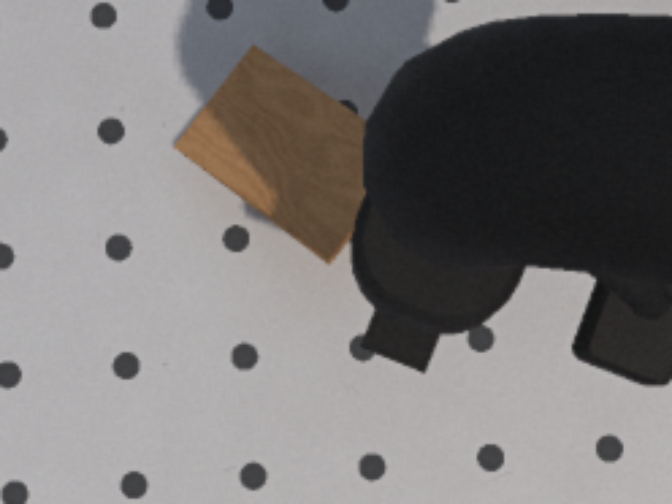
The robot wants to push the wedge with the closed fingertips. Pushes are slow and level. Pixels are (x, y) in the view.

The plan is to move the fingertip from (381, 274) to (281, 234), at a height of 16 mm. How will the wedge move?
It slides, and turns clockwise by about 35° (seen from above).
